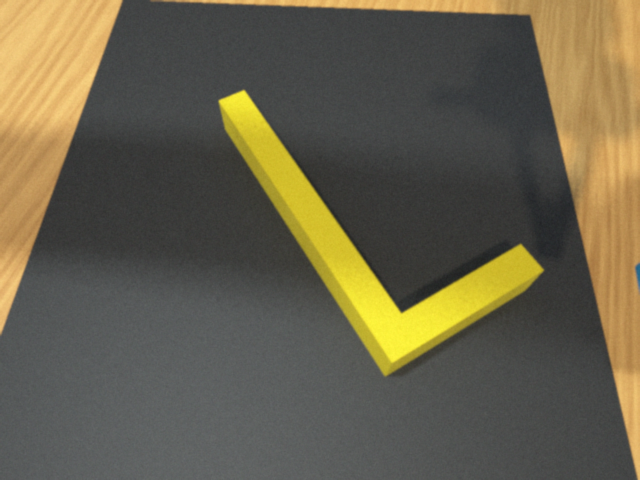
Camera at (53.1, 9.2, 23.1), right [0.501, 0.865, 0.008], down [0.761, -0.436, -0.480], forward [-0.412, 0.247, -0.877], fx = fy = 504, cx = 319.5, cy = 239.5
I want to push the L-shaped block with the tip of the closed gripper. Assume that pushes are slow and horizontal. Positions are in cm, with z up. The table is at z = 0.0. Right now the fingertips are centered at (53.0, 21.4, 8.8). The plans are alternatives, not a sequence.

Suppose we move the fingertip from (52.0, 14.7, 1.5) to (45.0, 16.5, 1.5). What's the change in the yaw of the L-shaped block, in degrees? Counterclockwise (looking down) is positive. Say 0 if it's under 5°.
0

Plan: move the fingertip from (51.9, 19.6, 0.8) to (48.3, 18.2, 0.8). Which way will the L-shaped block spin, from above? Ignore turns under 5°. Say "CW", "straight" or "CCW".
straight

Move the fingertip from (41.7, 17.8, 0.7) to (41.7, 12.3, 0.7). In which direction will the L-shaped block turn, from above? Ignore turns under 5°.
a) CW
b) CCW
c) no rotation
b

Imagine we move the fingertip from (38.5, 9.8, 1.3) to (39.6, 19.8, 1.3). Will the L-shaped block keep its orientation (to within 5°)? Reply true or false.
false

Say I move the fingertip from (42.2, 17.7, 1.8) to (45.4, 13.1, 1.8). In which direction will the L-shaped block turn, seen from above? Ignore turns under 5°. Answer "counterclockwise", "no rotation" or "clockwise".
counterclockwise

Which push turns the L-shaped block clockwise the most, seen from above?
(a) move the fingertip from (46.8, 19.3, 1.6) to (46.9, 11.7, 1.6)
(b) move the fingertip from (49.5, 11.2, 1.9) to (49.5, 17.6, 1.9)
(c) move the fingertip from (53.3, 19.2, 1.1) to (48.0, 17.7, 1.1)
(a)
